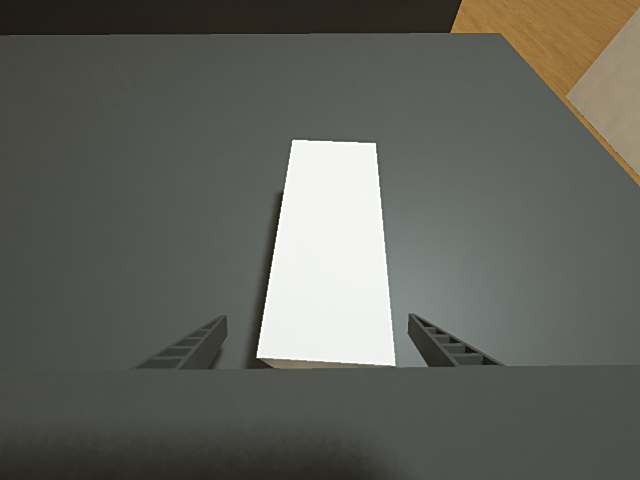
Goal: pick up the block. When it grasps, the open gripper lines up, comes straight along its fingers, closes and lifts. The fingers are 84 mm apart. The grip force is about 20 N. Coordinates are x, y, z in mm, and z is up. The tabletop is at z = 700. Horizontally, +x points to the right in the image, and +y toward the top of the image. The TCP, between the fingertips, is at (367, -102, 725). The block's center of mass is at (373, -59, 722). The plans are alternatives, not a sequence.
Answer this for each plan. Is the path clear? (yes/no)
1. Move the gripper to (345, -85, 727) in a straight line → no
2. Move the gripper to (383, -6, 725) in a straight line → yes
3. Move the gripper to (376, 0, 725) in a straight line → yes
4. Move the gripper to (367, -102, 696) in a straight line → no
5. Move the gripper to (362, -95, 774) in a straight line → yes
